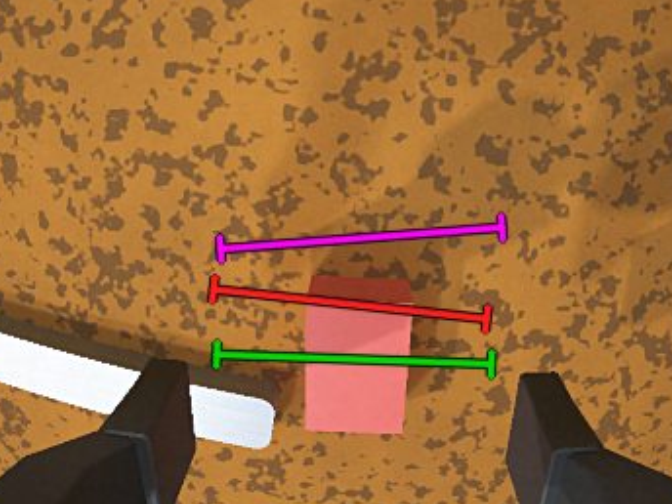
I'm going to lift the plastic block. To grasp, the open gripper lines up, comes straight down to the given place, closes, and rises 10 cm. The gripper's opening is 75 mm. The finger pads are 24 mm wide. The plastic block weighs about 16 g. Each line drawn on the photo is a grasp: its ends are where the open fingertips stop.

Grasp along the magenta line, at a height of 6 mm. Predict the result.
A finger catches its edge, and pushes it aside.
